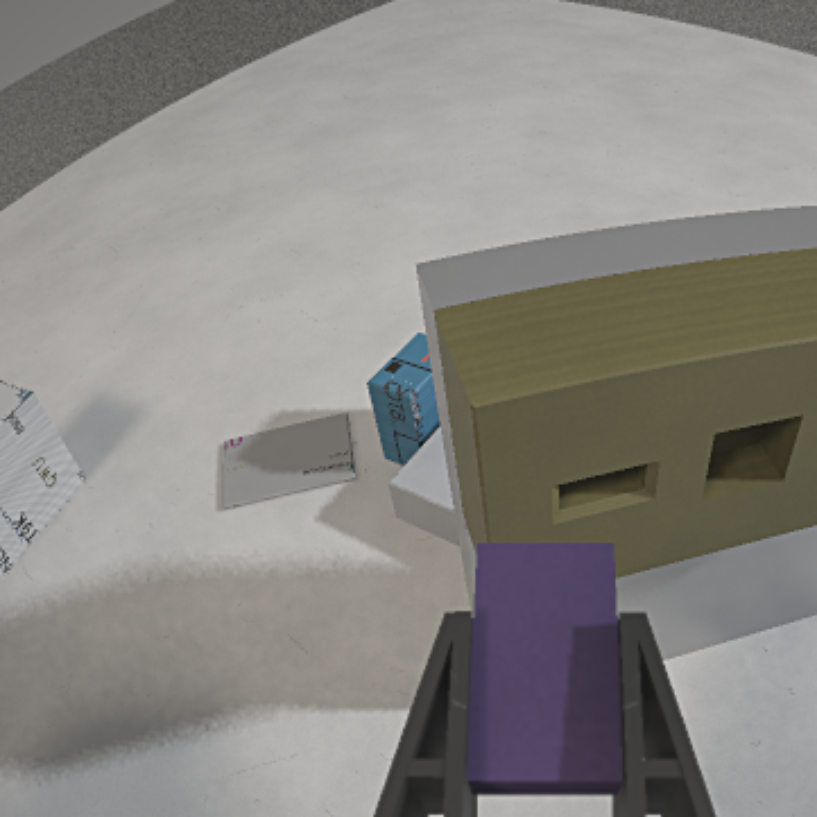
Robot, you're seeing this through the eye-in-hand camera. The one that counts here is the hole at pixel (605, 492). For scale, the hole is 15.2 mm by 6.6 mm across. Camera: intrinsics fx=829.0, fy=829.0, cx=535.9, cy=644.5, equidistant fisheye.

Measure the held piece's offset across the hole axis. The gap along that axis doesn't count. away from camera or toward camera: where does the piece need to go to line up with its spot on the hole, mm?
away from camera, 36.3 mm

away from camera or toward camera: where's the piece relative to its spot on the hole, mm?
toward camera, 36.3 mm

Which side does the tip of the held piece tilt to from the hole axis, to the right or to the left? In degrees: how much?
19 degrees right

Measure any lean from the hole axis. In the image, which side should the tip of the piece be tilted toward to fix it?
Left

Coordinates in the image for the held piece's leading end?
[545, 555]

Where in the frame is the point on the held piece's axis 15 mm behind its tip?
[545, 689]

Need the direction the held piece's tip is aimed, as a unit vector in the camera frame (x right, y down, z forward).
[0.01, -0.91, 0.41]

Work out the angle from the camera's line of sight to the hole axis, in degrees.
53

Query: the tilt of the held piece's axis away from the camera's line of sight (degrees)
60

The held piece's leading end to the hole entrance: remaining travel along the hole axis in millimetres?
32.1 mm

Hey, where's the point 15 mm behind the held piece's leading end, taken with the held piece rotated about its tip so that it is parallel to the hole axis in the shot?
[592, 674]

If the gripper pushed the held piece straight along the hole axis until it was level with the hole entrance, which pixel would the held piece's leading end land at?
[469, 368]
